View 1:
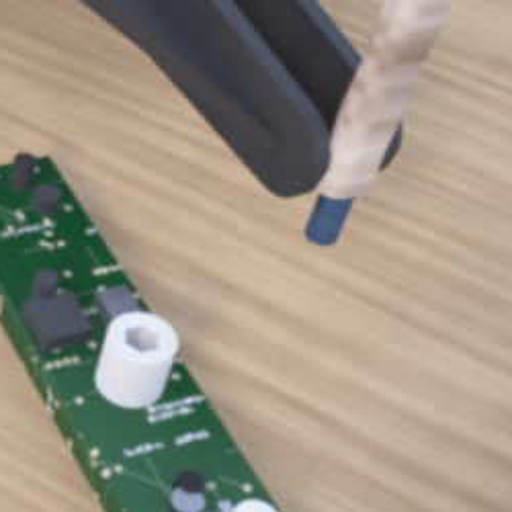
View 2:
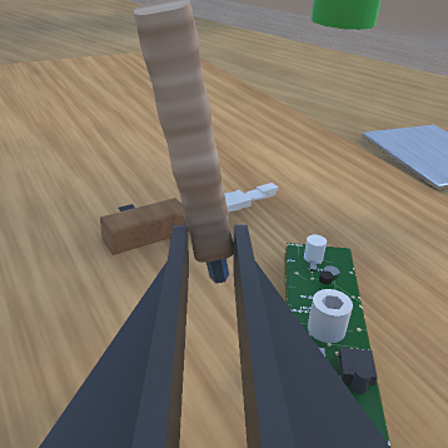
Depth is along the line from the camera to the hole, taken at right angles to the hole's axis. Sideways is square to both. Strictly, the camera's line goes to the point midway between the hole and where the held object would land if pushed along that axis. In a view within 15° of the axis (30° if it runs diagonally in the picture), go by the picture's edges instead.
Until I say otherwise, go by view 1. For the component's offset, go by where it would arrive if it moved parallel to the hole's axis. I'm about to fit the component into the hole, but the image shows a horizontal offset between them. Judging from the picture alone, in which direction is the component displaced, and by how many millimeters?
Right, 21 mm.
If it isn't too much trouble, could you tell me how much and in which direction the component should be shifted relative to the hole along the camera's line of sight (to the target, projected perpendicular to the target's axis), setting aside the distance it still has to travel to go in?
26 mm toward the camera
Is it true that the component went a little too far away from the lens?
Yes
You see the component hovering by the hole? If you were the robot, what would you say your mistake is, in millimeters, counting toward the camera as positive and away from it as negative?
-26 mm
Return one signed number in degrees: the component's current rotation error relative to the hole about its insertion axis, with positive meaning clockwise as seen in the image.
-11
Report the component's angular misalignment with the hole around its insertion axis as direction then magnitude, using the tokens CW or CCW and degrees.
CCW 11
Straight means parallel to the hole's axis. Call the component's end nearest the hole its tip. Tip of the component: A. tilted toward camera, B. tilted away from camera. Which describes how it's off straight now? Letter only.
A
